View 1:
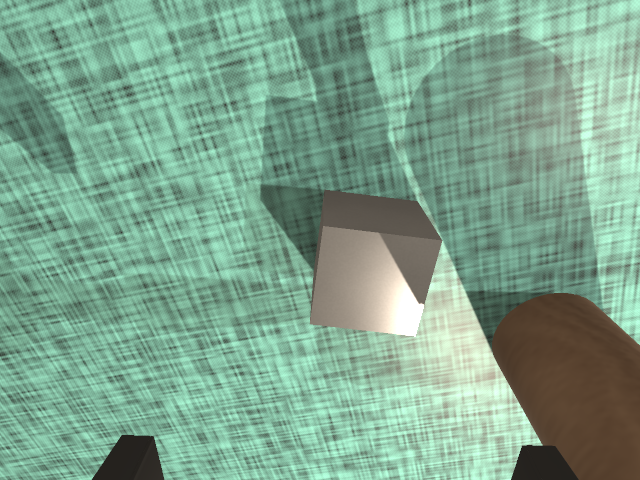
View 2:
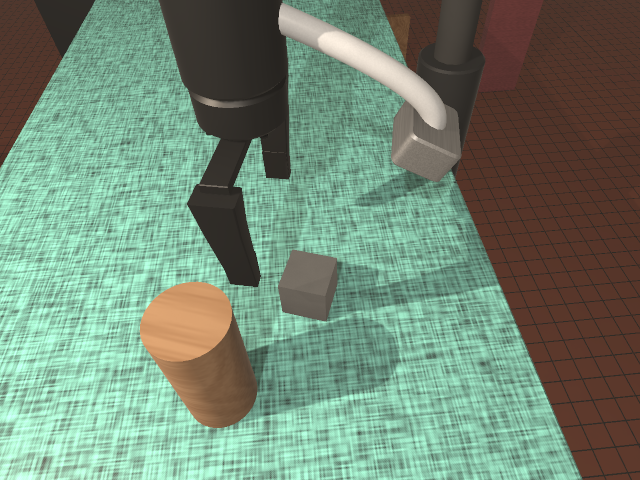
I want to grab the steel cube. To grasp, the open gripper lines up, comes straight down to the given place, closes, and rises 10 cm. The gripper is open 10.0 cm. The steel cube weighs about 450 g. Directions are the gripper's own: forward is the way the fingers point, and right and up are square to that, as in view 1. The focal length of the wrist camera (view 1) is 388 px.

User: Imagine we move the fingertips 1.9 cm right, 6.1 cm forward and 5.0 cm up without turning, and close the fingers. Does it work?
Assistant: Yes.

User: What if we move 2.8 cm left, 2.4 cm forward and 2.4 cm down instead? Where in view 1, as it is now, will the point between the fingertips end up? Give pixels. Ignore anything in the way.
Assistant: (257, 443)

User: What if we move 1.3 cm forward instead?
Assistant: (333, 424)

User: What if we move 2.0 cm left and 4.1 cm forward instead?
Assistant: (281, 360)
